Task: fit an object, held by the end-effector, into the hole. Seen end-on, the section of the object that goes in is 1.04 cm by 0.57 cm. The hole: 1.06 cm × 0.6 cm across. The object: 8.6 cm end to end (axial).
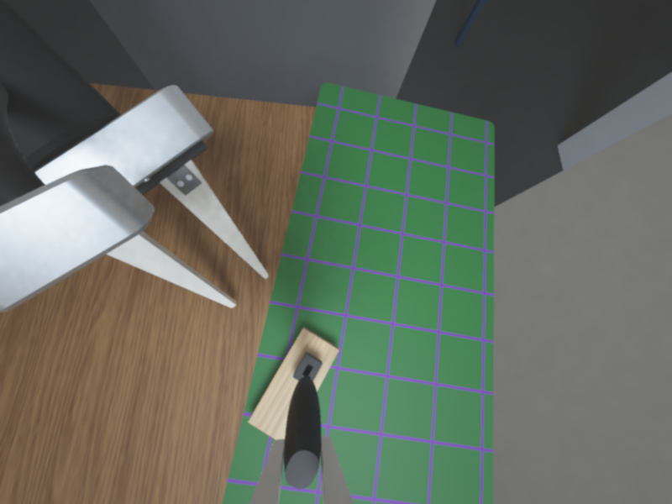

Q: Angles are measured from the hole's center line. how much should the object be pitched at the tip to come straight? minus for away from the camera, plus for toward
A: -7°
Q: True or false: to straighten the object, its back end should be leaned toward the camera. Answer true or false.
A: true
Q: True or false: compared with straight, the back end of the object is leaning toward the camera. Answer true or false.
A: false
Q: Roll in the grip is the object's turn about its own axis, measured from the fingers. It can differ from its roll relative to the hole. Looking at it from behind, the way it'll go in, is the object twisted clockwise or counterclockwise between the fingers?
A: clockwise
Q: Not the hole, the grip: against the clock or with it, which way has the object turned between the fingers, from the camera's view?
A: with
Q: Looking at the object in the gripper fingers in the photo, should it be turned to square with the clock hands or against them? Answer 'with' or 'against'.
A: against
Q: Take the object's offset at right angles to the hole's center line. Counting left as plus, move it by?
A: -2.0 mm
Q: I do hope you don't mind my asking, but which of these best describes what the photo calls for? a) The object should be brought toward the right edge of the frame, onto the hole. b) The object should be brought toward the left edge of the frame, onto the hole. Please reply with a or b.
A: a
